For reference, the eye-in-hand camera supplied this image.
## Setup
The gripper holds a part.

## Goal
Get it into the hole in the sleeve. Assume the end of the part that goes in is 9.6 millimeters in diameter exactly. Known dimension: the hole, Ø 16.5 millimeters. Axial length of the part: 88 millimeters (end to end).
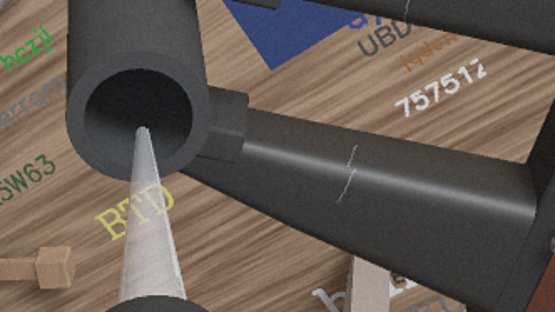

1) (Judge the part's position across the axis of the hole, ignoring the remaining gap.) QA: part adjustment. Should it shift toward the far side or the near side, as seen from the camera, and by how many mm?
Far side, 2.1 mm
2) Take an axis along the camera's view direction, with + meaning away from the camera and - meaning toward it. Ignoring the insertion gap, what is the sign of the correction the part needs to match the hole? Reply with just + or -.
+
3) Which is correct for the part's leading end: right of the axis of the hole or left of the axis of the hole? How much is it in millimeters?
0.5 mm right
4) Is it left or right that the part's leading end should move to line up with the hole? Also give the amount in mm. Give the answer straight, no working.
0.5 mm left
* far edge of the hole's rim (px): [141, 166]
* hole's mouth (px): [138, 119]
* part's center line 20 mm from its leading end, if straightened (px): [147, 210]
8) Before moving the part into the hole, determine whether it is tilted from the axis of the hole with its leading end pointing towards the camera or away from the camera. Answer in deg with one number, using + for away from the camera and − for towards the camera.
+3.1
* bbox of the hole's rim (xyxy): [83, 68, 192, 166]
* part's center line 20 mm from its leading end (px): [146, 203]
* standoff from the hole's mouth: 7.6 mm
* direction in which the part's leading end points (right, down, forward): [-0.02, -0.66, 0.75]
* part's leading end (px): [142, 132]
